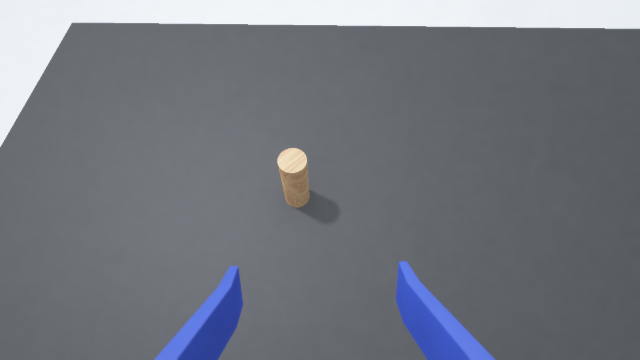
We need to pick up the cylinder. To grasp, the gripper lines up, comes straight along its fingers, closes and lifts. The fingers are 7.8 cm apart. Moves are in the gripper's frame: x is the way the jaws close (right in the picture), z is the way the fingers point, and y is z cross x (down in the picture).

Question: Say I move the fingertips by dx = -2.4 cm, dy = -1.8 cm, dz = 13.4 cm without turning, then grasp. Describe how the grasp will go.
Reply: It's held firmly, and lifts cleanly.

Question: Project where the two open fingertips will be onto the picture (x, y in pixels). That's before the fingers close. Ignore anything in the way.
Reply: [242, 165] and [334, 163]

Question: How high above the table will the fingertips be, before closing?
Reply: 4.8 cm
